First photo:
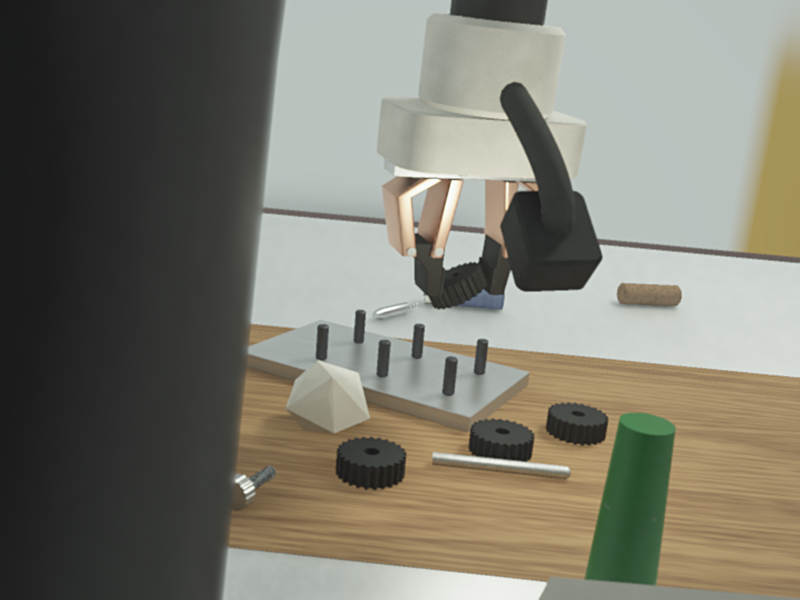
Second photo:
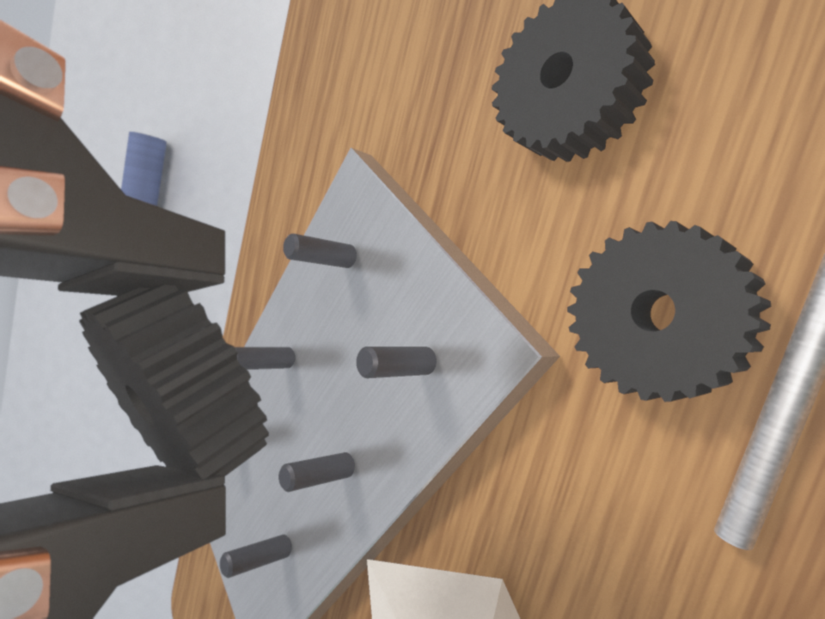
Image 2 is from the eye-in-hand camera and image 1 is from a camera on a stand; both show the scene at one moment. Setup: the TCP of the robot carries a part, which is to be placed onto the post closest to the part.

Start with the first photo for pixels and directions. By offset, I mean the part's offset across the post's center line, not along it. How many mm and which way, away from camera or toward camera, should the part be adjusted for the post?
2.8 mm away from the camera.
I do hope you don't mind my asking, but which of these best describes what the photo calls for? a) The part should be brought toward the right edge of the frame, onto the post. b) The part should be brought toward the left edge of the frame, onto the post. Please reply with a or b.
b
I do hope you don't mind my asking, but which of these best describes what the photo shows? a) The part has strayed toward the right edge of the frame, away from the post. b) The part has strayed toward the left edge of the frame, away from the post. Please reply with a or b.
a
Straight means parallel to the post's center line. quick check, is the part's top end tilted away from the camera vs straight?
no
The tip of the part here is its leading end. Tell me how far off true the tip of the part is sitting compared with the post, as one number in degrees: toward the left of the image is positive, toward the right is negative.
-29°
